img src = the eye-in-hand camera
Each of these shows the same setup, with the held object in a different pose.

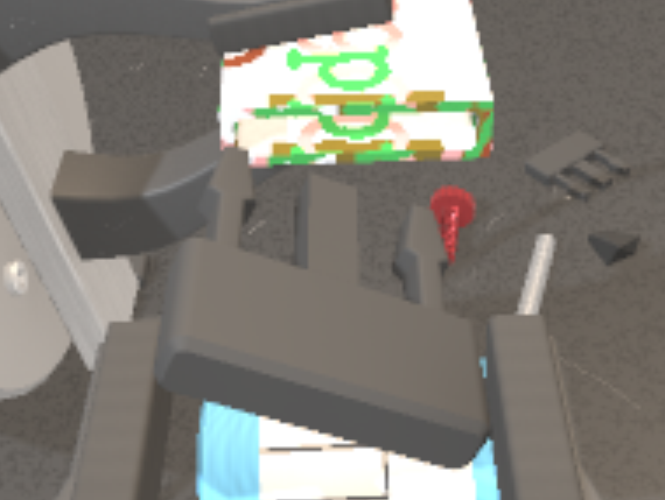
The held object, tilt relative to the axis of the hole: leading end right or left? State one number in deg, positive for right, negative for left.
+2
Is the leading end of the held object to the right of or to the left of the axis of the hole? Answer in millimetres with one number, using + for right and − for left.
-4.4
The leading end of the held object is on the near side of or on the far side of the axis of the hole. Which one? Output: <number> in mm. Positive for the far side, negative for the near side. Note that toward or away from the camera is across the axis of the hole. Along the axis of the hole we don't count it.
+0.2
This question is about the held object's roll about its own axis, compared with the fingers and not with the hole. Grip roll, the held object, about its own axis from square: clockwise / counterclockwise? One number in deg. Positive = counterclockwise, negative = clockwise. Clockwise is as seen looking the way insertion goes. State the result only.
-24
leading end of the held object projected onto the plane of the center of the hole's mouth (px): [323, 137]
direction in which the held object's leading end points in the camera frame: [0.01, -0.54, 0.84]
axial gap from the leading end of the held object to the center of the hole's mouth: 11.0 mm

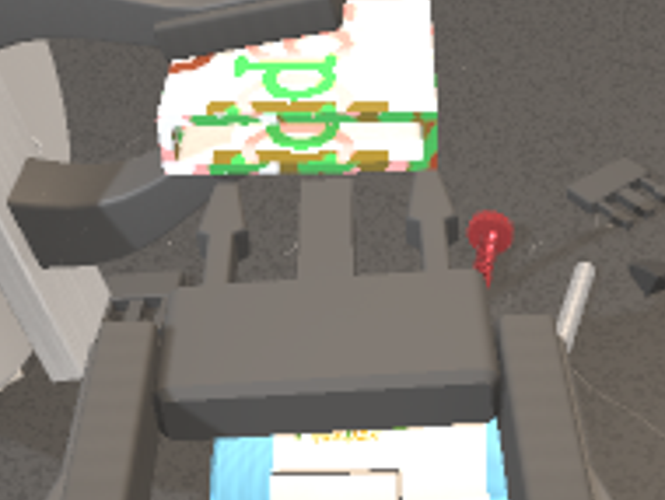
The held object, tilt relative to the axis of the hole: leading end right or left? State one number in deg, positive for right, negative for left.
-2
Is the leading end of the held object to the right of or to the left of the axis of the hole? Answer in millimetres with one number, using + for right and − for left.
+4.2
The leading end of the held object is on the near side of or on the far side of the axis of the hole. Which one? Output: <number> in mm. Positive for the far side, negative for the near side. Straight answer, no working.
+1.8
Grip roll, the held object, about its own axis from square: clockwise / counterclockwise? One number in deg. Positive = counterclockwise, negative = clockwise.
+4
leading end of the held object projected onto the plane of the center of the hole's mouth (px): [329, 157]
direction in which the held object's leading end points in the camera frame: [0.01, -0.54, 0.84]
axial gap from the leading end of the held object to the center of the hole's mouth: 7.0 mm
